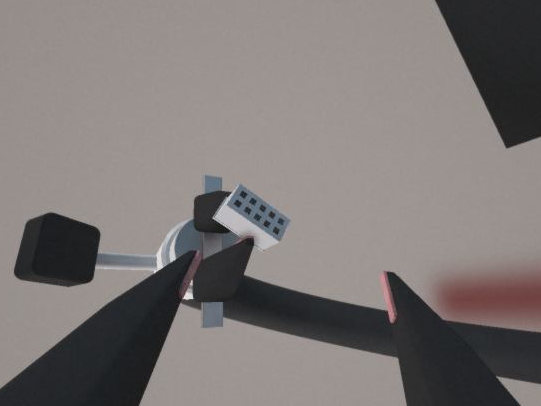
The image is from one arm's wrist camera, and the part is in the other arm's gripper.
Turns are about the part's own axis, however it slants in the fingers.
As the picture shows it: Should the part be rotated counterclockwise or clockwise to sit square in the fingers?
counterclockwise
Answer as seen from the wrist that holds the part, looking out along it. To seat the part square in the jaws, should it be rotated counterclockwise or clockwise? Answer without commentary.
clockwise
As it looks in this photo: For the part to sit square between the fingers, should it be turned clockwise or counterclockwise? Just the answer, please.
counterclockwise
